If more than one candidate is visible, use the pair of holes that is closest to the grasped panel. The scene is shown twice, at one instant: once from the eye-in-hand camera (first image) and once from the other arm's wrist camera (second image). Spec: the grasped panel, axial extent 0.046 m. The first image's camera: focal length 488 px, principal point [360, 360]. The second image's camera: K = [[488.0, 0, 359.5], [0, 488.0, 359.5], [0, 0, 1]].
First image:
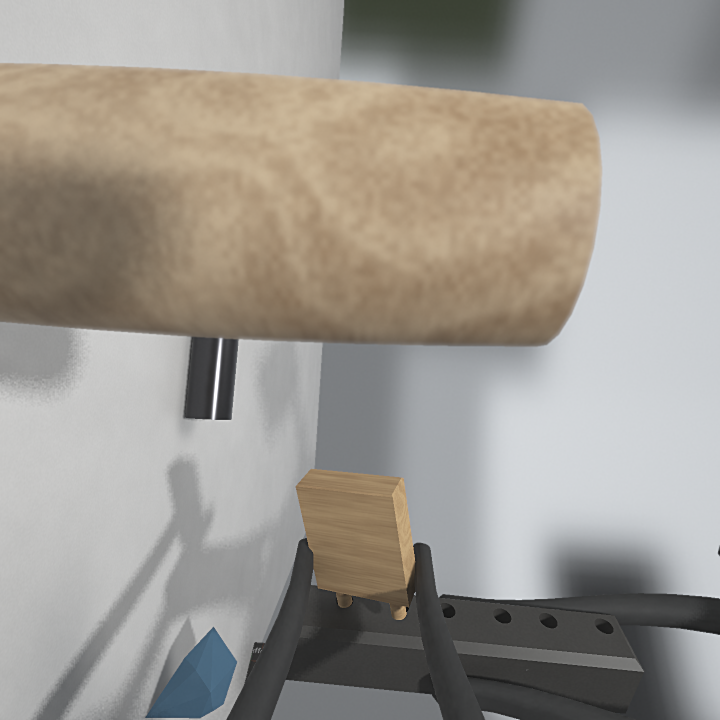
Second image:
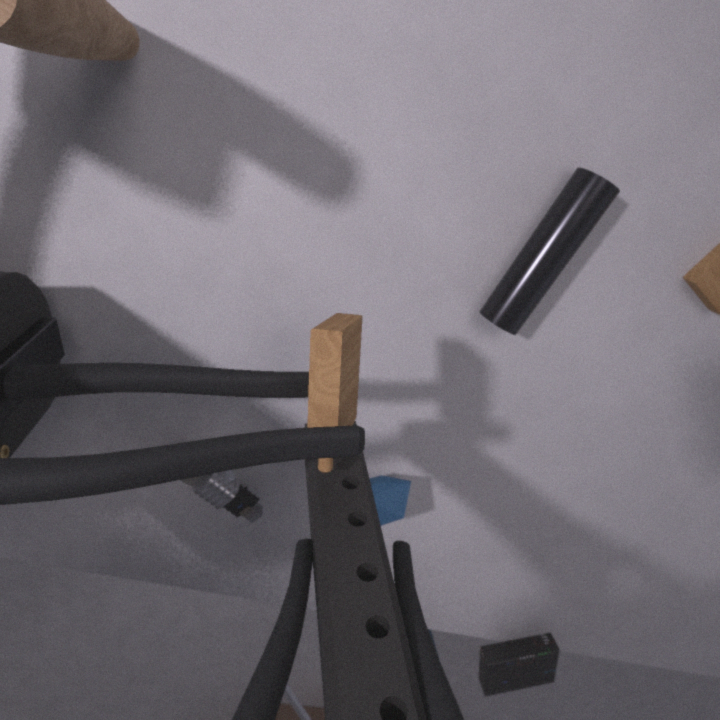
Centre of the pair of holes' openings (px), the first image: [372, 602]
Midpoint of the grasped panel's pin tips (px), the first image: [371, 609]
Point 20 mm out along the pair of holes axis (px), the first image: [379, 554]
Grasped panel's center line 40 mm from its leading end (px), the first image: [351, 498]
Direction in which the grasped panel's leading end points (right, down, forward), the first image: [0.15, 0.94, 0.31]
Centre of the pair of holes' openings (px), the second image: [347, 463]
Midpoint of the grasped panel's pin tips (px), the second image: [332, 457]
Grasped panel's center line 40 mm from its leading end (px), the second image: [338, 339]
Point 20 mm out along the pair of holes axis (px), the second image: [349, 415]
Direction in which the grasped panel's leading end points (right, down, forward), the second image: [-0.06, 0.96, 0.26]
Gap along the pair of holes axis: 2.7 mm
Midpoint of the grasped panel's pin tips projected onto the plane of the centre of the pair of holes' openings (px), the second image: [332, 463]
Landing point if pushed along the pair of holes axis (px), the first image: [370, 615]
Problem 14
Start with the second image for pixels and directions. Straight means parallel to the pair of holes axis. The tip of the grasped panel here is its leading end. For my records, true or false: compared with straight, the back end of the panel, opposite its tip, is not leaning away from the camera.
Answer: False
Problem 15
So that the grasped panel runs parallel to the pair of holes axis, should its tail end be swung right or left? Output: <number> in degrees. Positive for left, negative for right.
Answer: 1
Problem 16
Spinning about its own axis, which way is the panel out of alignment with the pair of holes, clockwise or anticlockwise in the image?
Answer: It's out clockwise.
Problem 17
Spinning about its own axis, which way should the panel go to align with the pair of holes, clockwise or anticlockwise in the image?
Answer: It should go anticlockwise.
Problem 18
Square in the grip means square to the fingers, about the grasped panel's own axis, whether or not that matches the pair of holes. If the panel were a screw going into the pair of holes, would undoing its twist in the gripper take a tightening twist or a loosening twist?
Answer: It would take a loosening twist of 21 degrees.
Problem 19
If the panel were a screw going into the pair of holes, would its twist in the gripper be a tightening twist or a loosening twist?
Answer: It would be a tightening twist of 21 degrees.
